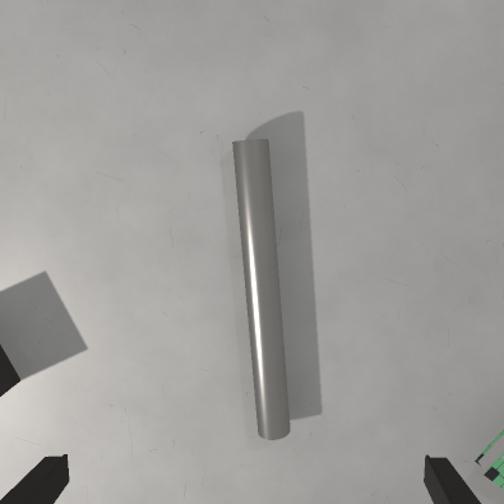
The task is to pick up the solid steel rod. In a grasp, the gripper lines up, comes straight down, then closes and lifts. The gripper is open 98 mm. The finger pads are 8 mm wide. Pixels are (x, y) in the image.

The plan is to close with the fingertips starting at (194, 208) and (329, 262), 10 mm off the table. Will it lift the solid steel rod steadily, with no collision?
No
